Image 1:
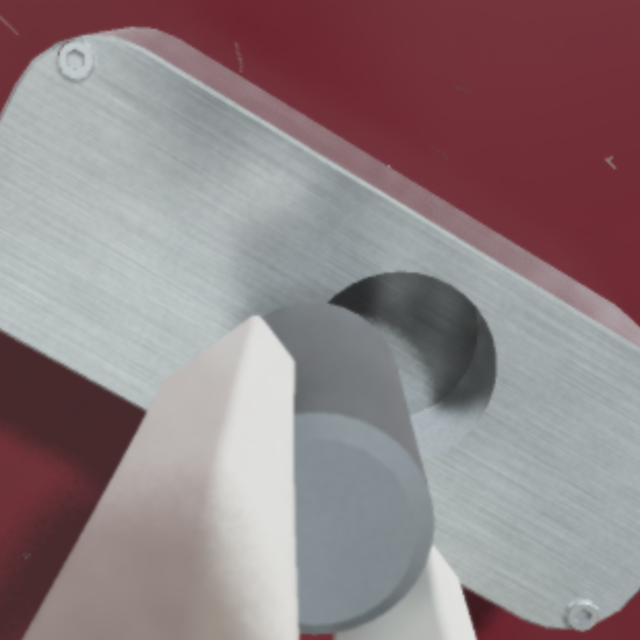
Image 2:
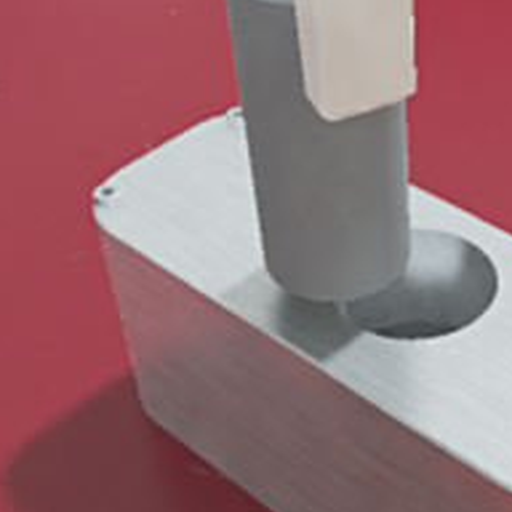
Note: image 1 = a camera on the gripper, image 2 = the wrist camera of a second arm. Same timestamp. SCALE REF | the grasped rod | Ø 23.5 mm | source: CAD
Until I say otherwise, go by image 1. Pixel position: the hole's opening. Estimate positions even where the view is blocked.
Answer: (398,369)
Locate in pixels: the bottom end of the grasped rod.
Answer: (311,384)
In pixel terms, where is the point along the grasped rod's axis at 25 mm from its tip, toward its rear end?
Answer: (313,441)
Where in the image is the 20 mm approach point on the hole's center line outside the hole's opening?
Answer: (409,411)
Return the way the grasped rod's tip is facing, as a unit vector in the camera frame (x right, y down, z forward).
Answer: [-0.01, -0.33, 0.94]
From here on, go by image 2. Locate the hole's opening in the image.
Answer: (414,281)
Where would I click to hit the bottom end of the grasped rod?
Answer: (338,260)
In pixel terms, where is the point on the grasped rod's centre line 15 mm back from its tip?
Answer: (331,185)
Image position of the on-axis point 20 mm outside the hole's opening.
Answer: (409,181)
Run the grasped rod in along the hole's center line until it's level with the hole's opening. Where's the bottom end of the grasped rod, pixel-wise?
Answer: (340,278)
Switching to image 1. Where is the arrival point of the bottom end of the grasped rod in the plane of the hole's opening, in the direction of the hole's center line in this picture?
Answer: (311,377)
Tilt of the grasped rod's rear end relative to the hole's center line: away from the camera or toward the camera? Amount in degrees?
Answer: 0 degrees
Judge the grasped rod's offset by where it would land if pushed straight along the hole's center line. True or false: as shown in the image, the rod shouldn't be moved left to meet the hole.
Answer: True
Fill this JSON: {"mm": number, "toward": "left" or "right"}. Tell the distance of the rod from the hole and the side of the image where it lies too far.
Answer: {"mm": 12.0, "toward": "left"}
